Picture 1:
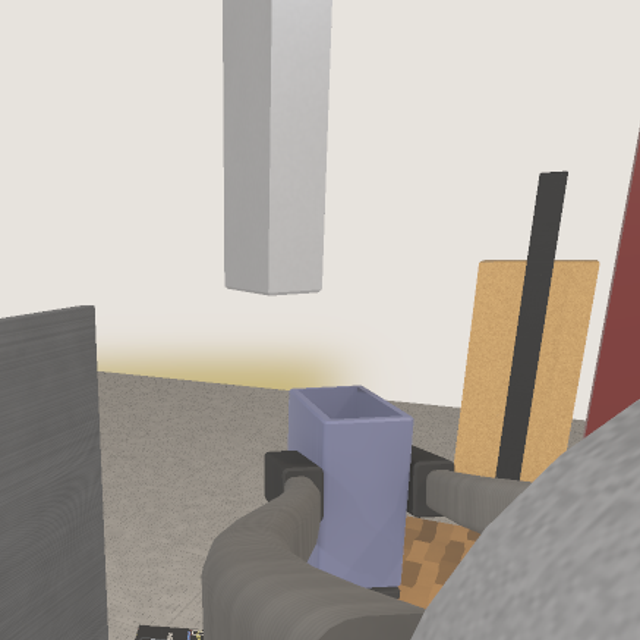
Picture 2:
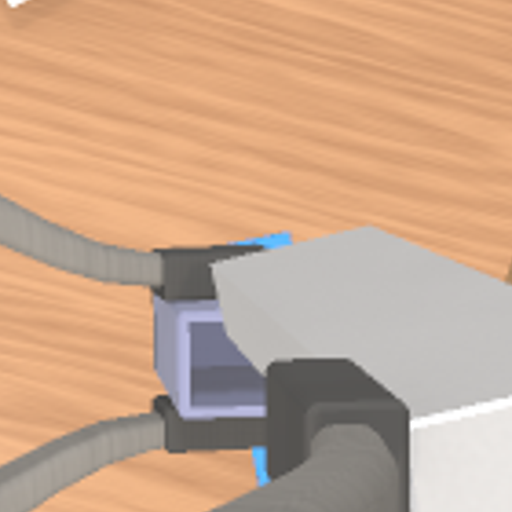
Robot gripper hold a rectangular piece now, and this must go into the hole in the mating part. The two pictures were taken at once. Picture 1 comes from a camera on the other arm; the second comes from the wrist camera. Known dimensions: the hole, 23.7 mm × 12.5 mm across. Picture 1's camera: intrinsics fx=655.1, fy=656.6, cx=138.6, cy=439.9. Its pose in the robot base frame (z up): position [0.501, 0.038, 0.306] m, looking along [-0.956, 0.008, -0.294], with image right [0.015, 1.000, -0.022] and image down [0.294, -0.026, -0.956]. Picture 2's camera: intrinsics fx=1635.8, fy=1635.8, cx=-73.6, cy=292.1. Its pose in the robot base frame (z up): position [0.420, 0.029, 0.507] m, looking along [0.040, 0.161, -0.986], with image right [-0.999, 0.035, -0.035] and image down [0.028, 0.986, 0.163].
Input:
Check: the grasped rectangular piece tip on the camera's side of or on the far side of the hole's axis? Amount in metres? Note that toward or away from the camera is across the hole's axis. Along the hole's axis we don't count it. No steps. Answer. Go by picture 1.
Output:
Camera's side, 0.004 m
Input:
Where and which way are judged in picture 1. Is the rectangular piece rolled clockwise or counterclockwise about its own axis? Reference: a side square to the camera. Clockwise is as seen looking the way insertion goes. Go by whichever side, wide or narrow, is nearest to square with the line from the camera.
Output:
Counterclockwise
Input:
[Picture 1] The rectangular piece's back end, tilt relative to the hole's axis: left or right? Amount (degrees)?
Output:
0 degrees
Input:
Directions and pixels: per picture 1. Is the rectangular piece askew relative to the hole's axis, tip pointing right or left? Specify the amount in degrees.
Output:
0 degrees
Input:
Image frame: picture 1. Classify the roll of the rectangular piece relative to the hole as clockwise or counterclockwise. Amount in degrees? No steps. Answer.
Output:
Counterclockwise, 12 degrees
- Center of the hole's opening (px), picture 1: [345, 401]
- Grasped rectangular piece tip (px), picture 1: [269, 290]
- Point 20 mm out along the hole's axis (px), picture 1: [350, 294]
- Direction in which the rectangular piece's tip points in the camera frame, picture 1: [0.05, 0.96, 0.29]
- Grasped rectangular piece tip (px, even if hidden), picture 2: [297, 279]
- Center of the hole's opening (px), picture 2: [272, 363]
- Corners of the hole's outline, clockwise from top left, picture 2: [189, 322], [356, 317], [356, 403], [190, 408]
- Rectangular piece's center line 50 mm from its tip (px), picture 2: [393, 346]
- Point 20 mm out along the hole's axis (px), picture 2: [299, 390]
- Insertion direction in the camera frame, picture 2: [0.03, -0.14, 0.99]
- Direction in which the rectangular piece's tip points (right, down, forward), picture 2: [0.03, -0.14, 0.99]
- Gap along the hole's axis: 0.021 m
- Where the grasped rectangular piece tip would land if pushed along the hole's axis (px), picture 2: [268, 259]
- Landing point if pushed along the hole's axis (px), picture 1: [268, 406]
